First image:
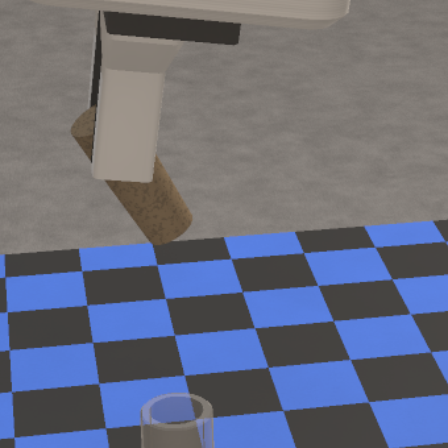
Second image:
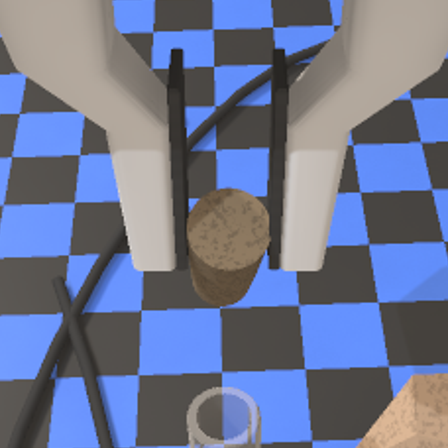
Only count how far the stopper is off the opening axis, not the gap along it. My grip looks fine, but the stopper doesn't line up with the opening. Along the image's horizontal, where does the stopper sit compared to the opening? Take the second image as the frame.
To the right of it.

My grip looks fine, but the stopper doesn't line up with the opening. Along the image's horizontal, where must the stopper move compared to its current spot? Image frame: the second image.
To the left of it.

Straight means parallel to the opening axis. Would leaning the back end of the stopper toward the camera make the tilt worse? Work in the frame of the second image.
Yes

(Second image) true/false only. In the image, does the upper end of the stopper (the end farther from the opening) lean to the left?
false

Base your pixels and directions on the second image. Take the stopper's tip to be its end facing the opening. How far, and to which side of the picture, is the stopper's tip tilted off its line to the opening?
3° to the left
